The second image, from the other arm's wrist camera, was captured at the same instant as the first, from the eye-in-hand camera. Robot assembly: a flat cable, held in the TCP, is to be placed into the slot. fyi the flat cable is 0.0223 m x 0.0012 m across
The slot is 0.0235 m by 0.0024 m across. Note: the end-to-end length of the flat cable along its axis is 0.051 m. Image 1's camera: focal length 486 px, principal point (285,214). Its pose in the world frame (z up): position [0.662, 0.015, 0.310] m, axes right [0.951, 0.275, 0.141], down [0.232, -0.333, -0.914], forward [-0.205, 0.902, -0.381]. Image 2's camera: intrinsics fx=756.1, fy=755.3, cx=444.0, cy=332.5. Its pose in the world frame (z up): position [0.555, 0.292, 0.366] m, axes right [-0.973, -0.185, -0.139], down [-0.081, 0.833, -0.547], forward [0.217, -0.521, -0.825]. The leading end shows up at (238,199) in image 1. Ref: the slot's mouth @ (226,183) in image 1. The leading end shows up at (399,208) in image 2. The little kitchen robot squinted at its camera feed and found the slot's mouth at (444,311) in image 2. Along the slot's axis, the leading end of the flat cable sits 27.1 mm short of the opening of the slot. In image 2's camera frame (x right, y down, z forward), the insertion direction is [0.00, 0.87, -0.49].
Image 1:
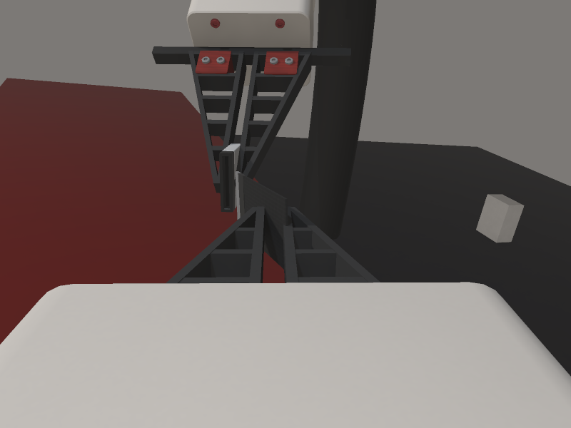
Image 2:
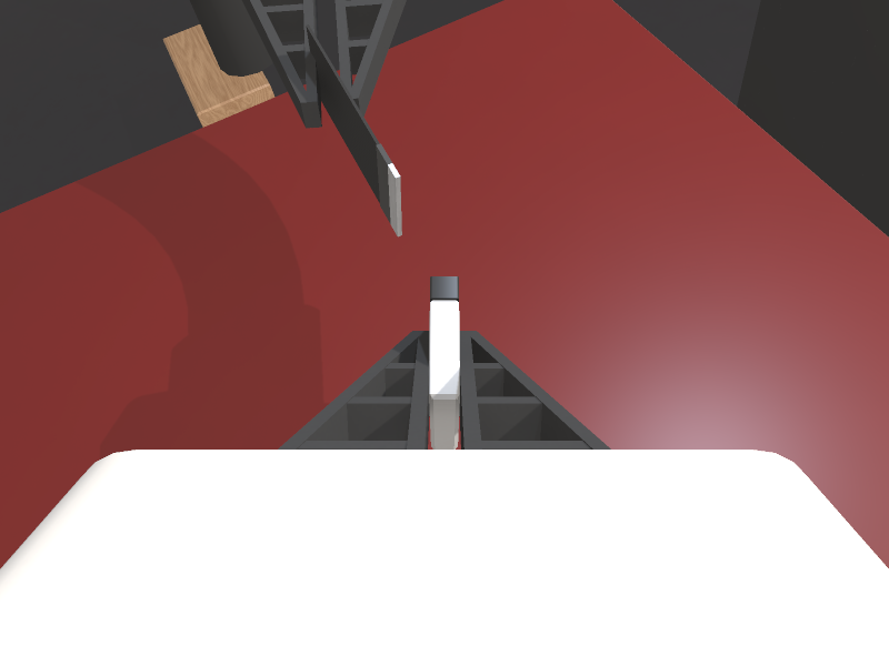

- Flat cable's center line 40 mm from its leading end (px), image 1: (274,226)
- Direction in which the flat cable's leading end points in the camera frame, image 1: [-0.37, -0.23, 0.90]
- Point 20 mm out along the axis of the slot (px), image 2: (444,234)
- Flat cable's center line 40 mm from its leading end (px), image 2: (329,89)
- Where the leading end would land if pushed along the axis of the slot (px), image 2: (395,310)
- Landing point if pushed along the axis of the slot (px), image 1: (249,183)

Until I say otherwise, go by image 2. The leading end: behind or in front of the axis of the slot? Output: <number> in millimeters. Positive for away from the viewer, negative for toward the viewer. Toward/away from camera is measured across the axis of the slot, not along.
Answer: 0.0

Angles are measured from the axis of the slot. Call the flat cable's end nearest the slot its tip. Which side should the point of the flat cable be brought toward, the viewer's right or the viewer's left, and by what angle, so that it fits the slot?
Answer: The viewer's left, 27.0°

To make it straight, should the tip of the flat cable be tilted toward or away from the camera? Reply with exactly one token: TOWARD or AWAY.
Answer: TOWARD

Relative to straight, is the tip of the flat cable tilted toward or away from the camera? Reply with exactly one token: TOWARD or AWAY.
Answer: AWAY

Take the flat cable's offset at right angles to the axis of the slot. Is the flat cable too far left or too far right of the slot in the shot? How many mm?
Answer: Left, 10.3 mm

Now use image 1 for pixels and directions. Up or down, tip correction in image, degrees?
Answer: Up 2.7°

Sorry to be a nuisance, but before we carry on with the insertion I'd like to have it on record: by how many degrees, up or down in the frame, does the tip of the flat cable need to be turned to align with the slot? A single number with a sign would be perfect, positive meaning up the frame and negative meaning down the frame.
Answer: +2.7°

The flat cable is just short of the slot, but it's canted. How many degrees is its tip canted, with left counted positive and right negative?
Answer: +27.0°
